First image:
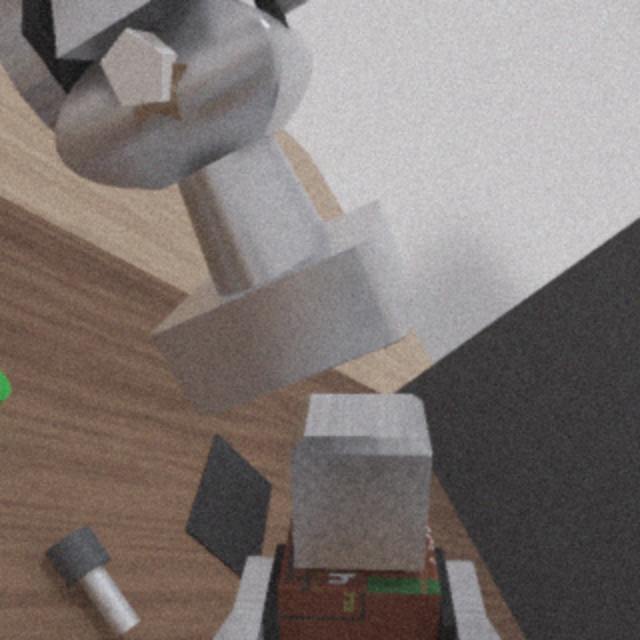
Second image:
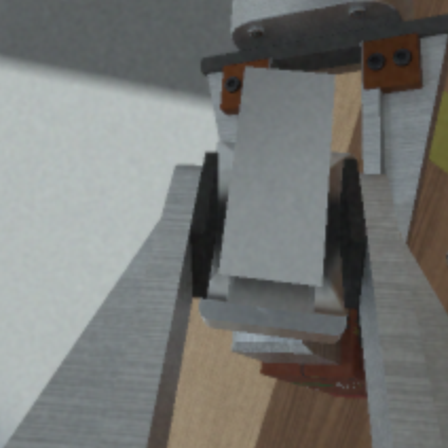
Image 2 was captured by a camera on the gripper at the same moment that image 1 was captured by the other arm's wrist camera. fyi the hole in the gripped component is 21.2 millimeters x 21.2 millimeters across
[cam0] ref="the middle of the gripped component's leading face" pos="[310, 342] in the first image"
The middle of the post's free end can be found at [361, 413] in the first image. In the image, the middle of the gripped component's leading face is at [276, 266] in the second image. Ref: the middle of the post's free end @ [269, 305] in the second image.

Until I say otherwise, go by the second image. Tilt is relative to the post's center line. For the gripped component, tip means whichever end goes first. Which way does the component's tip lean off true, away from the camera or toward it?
Away
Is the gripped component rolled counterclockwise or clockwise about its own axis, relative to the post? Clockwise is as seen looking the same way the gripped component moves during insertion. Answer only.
Clockwise
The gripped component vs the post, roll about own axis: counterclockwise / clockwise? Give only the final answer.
Clockwise
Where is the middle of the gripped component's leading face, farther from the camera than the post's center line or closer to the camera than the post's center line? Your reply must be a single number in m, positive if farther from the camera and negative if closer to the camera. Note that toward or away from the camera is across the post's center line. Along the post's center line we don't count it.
-0.004
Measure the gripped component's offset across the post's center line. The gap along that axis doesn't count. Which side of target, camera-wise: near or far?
Near.
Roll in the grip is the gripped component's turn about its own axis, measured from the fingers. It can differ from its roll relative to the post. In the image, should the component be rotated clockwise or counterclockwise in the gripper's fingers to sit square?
counterclockwise
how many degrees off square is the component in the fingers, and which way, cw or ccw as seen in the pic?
3° cw
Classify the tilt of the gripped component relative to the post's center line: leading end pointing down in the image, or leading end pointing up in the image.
Down
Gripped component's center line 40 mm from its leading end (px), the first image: [170, 40]
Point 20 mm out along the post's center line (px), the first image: [363, 286]
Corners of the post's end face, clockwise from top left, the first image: [312, 393], [411, 394], [418, 437], [304, 435]
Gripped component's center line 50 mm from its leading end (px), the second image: [279, 194]
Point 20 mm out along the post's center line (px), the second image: [233, 287]
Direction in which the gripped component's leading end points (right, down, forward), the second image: [0.07, 0.47, 0.88]
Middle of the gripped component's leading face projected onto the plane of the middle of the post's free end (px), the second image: [298, 279]
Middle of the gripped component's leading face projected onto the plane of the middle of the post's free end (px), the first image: [312, 428]
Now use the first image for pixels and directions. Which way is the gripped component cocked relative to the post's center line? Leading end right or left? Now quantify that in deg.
Right, 23°
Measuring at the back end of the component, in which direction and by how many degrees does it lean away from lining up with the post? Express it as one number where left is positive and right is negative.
+23°
